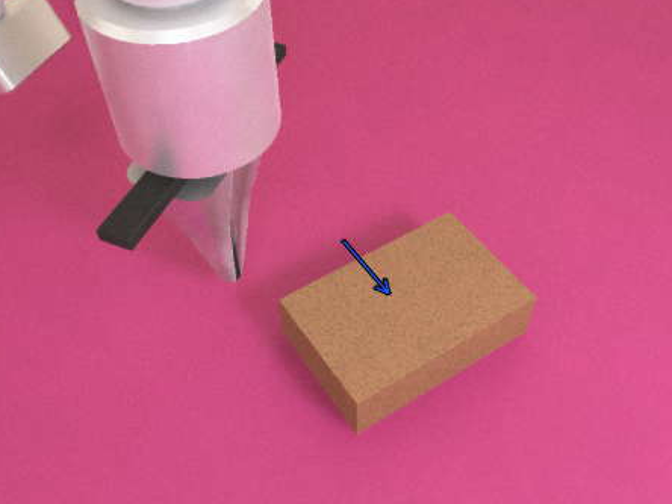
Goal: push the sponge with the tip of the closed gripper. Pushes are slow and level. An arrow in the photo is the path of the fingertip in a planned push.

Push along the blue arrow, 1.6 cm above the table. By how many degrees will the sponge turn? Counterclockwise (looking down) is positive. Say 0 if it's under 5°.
0
